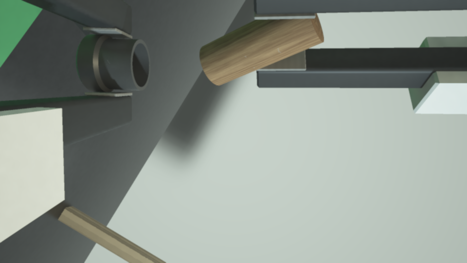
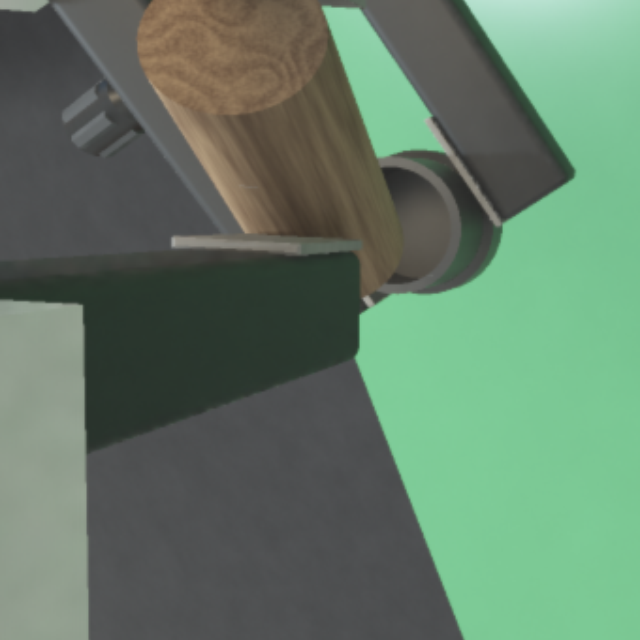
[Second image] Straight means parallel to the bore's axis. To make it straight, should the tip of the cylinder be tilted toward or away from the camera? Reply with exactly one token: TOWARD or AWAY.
TOWARD
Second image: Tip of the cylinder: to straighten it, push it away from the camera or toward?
Toward
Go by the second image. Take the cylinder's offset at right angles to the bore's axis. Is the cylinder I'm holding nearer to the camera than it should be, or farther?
It's nearer than it should be.
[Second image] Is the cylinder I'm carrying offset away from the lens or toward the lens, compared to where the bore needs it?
It's offset toward the lens.
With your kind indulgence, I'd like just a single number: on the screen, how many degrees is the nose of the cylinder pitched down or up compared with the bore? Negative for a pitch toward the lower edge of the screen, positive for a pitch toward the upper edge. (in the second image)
-28°
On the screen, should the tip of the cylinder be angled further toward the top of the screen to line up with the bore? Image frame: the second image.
Yes
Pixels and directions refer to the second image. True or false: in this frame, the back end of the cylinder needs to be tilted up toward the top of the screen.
False
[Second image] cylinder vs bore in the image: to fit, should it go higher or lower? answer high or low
high
